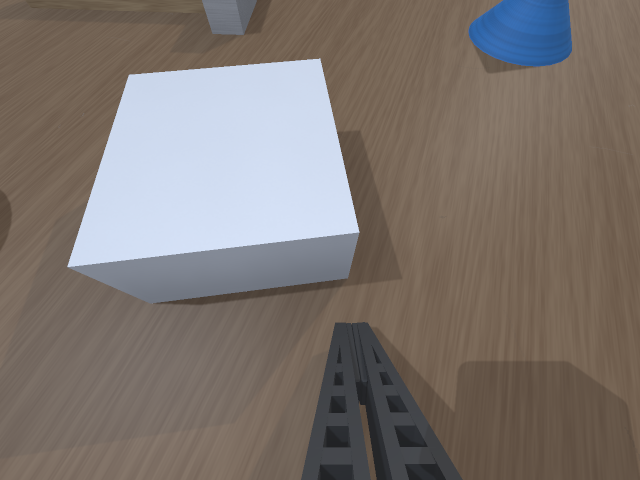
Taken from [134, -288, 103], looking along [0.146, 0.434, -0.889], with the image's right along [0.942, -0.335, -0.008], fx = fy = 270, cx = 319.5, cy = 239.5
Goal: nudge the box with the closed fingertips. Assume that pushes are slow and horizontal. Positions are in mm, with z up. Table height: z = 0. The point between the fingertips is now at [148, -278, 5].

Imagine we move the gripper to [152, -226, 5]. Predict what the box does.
It slides, and turns counterclockwise by about 20° (seen from above).
